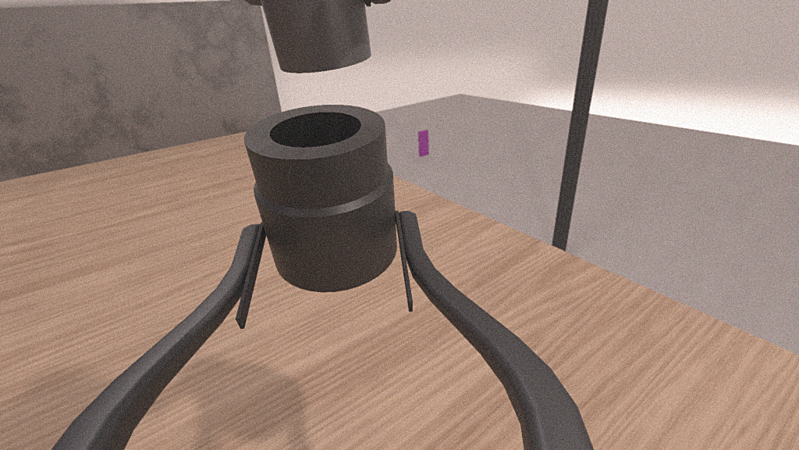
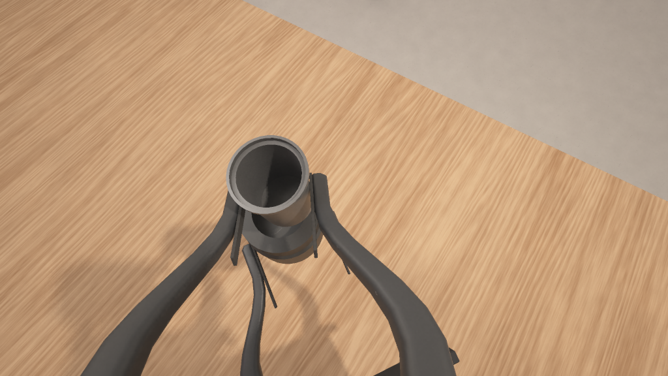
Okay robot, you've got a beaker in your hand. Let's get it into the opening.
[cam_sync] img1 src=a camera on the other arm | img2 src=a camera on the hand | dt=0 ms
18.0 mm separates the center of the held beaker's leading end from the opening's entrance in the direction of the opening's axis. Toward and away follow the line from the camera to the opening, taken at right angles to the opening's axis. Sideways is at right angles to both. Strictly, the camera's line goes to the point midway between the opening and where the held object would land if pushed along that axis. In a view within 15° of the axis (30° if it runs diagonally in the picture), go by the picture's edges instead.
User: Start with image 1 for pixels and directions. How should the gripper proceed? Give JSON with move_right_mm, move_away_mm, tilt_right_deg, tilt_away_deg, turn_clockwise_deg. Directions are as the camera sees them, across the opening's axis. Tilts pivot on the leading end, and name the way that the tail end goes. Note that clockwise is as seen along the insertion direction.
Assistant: {"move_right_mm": -5.4, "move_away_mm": 2.5, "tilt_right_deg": 4, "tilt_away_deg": -2, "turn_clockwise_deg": 0}
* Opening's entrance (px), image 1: (316, 128)
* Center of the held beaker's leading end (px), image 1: (326, 60)
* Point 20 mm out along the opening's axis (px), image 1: (302, 52)
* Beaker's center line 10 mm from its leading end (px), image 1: (317, 16)
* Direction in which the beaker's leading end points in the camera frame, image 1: [0.11, 0.82, 0.57]
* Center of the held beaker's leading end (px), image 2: (286, 199)
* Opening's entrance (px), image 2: (278, 211)
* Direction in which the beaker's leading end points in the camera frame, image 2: [0.05, 0.30, 0.95]
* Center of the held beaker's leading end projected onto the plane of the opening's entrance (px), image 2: (291, 210)
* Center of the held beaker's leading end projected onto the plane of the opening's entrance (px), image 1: (335, 129)
